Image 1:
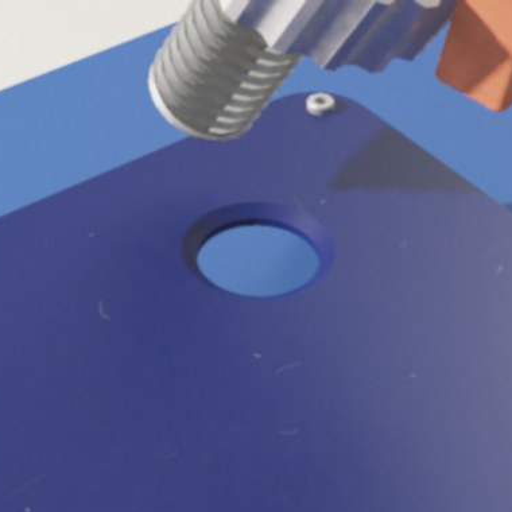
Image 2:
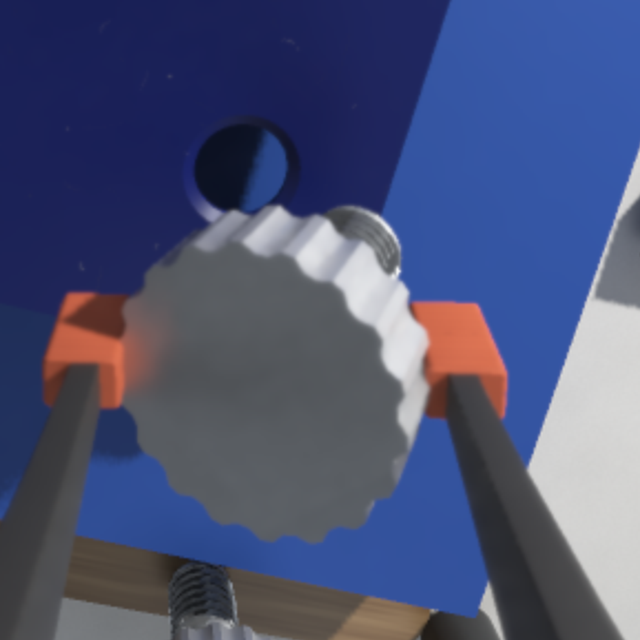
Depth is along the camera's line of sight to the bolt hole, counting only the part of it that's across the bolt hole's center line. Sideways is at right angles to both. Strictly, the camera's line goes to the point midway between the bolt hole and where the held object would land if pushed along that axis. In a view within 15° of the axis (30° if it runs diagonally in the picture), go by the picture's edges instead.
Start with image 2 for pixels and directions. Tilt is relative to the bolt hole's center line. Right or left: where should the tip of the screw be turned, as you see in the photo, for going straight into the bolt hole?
left
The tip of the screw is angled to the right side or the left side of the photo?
It is angled to the right side.
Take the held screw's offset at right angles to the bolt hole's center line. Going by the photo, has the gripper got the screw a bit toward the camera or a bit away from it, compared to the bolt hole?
A bit away from the camera, 16.2 mm.
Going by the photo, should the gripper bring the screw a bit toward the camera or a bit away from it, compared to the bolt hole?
A bit toward the camera, 16.2 mm.
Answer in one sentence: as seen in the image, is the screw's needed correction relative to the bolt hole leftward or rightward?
Its needed correction is leftward.
